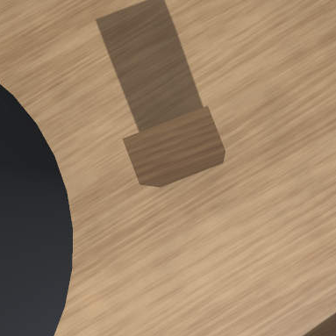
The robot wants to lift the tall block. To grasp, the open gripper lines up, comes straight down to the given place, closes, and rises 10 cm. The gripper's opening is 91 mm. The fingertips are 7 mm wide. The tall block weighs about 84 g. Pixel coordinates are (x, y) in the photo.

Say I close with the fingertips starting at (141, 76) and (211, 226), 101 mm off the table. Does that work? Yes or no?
Yes
